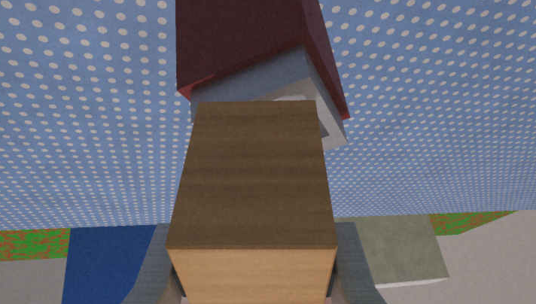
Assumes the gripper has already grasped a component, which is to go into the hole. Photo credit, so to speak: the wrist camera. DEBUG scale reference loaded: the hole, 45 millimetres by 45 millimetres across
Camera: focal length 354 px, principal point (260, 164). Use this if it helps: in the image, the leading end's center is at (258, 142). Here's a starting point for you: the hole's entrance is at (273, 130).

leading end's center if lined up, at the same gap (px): (277, 160)
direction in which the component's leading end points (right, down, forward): [0.02, -0.72, 0.70]
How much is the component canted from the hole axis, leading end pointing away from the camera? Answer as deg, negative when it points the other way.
+19
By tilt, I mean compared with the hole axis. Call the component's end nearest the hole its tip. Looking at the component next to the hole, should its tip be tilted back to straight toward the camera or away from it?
Its tip should be tilted back toward the camera.
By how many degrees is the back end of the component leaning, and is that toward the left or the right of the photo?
6°, toward the left.
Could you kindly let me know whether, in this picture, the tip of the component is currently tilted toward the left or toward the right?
The tip is tilted toward the right.
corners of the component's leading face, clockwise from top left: (201, 102), (313, 100), (306, 176), (215, 177)
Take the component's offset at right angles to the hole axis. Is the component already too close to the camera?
Yes
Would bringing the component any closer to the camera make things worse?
Yes
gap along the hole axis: 16.7 mm
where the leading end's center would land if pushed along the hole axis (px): (254, 110)
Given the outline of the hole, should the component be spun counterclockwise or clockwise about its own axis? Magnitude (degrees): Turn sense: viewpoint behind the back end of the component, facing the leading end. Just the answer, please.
counterclockwise, 25°
